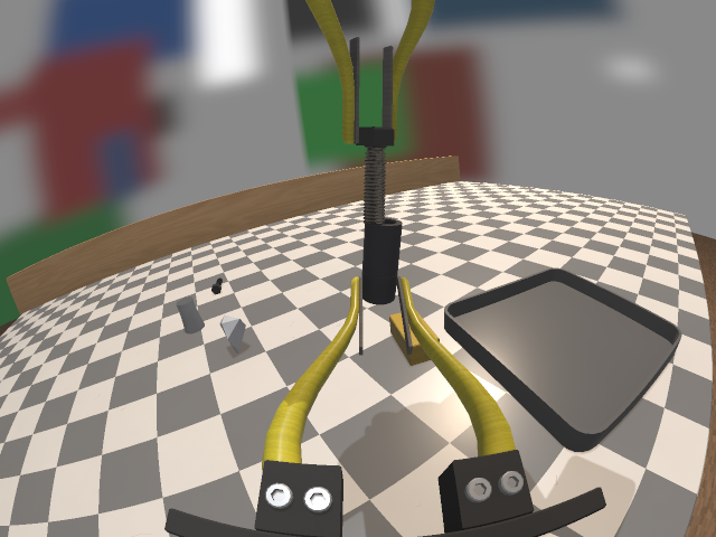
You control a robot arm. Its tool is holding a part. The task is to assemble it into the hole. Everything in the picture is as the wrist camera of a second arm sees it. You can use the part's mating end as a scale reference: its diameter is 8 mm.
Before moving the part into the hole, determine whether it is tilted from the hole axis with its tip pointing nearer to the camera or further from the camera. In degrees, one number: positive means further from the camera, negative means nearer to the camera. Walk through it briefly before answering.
If it were straight, the part would be seen about 77° from end-on
It's seen about 74° from end-on
Its back end leans 77 - 74 = 3° nearer to the camera, so its tip points further from the camera
So: 3

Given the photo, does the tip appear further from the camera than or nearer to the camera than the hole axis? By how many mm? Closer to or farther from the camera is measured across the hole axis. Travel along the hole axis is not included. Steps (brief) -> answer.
Tip at [373, 222], hole at [383, 221]
Gap along the axis ≈ 0.8 mm
Pushed straight in, it lands at [373, 225]
Its miss has a component of 4.5 px nearer to the camera
Scale that way ≈ 0.59 px/mm
Offset = 4.5 / 0.59 = 7.6 mm
So: 7.6 mm nearer

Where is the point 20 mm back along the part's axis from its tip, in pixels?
[375, 167]

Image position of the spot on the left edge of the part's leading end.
[363, 222]

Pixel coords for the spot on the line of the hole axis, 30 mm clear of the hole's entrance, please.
[388, 142]

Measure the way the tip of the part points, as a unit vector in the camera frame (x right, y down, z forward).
[-0.01, 0.91, 0.42]

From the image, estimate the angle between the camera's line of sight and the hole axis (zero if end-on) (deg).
78

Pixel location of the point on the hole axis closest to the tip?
[383, 219]
